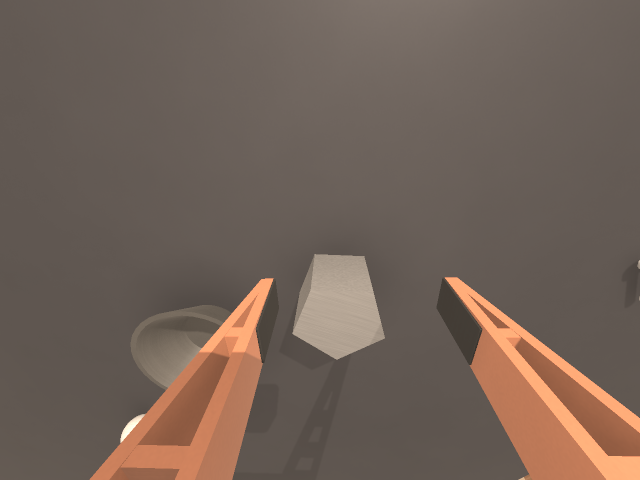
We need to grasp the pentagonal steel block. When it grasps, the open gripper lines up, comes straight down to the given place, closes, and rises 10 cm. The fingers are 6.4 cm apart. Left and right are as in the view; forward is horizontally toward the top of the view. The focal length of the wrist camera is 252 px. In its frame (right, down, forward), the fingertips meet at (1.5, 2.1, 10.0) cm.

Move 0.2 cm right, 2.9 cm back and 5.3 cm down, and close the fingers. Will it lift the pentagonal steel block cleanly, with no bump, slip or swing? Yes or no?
Yes
